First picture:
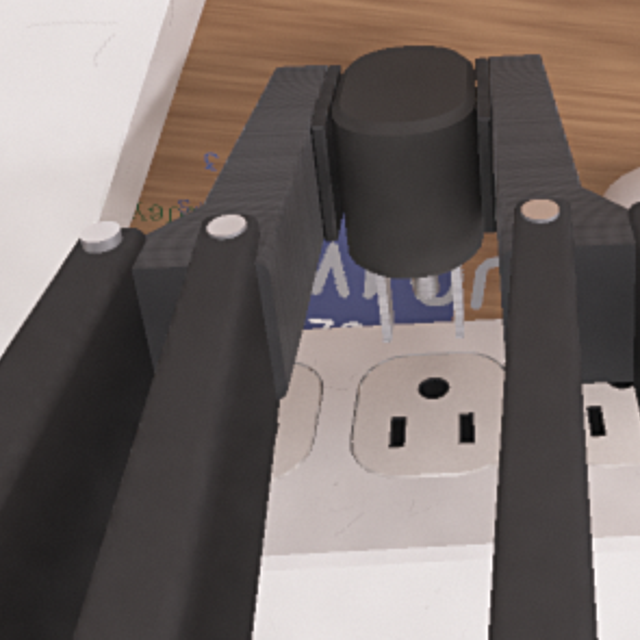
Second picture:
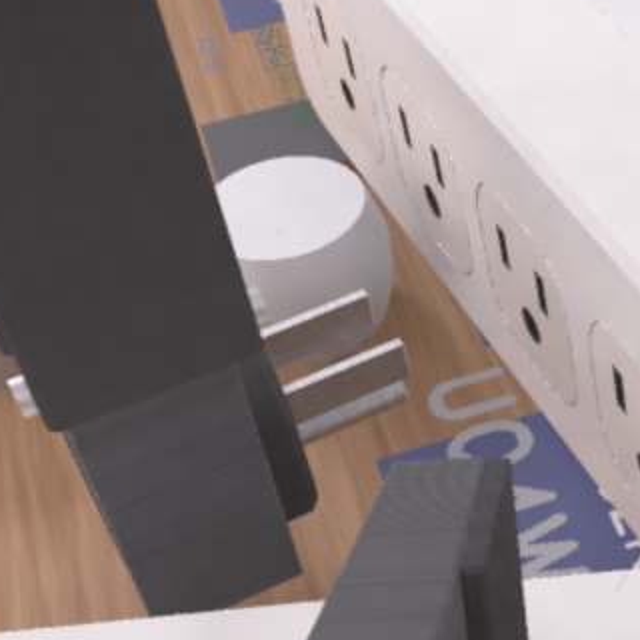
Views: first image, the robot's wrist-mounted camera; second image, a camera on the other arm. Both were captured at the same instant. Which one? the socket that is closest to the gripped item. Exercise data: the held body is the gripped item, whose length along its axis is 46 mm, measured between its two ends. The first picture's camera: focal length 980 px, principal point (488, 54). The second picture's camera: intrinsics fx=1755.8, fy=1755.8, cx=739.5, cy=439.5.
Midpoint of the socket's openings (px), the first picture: (432, 409)
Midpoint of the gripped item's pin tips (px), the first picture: (425, 312)
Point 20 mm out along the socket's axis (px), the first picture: (425, 323)
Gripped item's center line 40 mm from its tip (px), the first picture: (408, 114)
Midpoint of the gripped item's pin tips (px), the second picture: (395, 357)
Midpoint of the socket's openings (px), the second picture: (526, 296)
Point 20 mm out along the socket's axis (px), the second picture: (403, 347)
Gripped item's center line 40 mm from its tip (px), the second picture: (131, 469)
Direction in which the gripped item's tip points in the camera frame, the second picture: [0.85, -0.41, 0.33]
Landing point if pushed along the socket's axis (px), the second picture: (527, 302)
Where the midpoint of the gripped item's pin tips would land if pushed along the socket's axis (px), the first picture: (433, 404)
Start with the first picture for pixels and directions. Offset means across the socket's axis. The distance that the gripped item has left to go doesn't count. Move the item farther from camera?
No
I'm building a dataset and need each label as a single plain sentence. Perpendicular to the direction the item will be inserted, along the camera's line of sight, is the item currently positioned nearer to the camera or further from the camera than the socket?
It is positioned further from the camera.
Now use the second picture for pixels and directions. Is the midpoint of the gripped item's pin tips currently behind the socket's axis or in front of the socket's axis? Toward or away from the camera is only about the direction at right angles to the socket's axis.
Behind
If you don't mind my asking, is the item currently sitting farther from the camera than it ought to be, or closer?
farther
